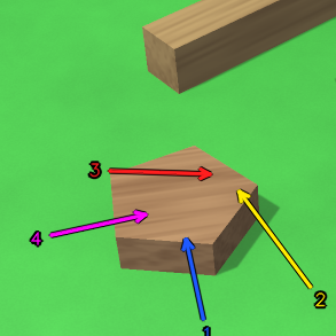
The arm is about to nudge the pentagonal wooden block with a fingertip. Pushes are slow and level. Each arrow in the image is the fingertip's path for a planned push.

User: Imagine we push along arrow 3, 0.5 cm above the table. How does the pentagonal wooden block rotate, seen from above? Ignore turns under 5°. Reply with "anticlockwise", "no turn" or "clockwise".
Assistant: clockwise
